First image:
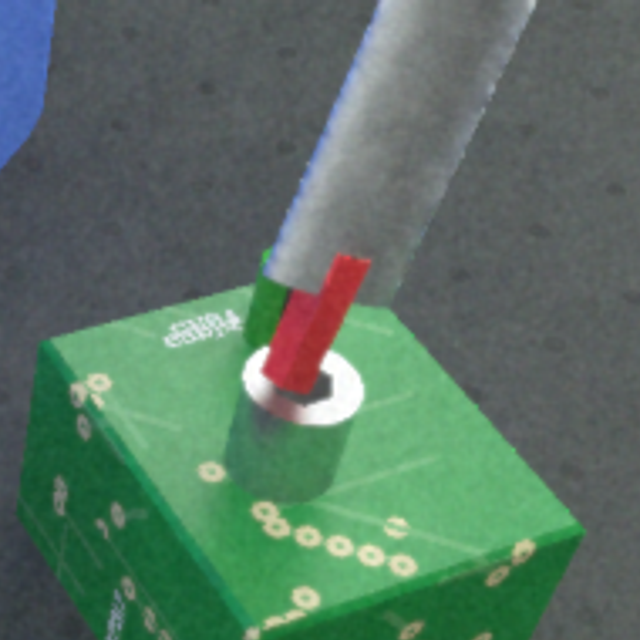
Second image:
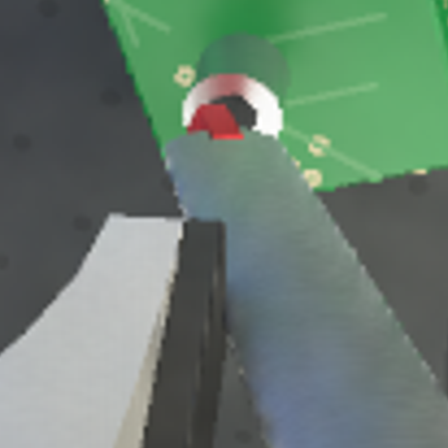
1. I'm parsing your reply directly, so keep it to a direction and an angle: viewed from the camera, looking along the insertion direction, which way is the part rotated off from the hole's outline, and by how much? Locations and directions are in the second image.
clockwise 18°

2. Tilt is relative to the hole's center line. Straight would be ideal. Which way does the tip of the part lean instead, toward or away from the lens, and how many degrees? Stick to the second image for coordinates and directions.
Away from the lens, 18°

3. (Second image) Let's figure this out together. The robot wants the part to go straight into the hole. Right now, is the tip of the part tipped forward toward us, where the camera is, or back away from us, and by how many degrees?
Back away from us, 18 degrees.

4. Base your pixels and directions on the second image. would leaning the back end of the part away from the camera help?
yes

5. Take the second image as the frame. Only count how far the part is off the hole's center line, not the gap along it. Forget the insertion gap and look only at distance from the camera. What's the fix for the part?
Move it toward the camera.

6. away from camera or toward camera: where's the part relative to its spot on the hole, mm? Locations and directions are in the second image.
away from camera, 1 mm

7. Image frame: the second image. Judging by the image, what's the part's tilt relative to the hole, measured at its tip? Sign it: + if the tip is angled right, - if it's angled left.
-12°

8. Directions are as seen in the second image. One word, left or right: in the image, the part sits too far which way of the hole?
left

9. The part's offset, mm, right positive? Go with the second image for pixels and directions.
-1 mm
